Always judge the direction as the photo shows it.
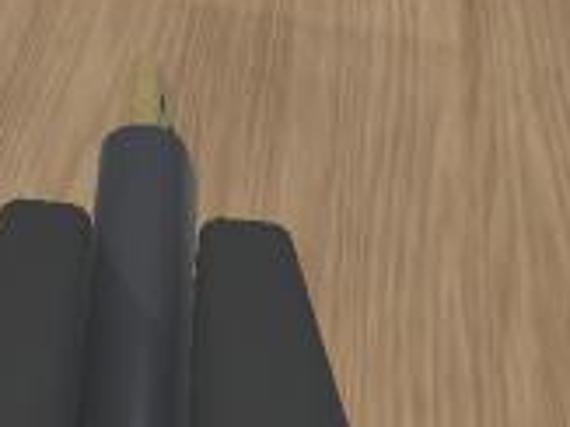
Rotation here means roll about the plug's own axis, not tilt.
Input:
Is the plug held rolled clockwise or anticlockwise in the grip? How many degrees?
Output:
anticlockwise, 15°
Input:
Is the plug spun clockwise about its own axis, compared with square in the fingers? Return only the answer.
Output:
no
